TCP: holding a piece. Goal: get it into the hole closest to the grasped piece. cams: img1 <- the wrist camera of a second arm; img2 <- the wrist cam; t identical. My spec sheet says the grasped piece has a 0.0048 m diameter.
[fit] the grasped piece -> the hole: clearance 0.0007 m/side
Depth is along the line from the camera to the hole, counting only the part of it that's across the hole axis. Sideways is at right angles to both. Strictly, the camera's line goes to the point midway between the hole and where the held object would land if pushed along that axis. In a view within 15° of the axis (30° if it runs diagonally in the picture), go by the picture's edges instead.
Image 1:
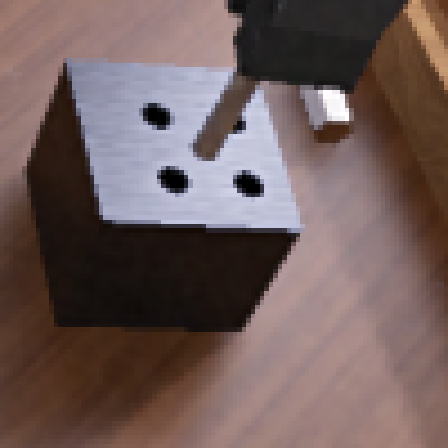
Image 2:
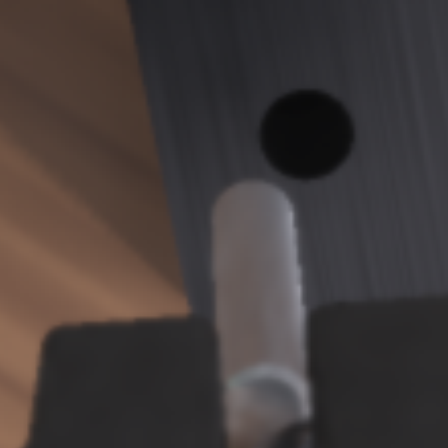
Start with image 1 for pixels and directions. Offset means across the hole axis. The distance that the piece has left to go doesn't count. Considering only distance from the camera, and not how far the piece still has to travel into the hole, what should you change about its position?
Move it farther from the camera
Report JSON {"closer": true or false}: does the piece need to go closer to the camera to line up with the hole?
{"closer": false}
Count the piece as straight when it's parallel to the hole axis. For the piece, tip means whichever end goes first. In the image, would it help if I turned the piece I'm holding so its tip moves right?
Yes
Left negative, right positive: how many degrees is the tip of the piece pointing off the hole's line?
-4°
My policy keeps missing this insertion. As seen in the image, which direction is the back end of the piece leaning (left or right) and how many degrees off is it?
Right, 4 degrees
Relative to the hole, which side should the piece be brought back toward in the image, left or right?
Left
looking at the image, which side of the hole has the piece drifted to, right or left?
right
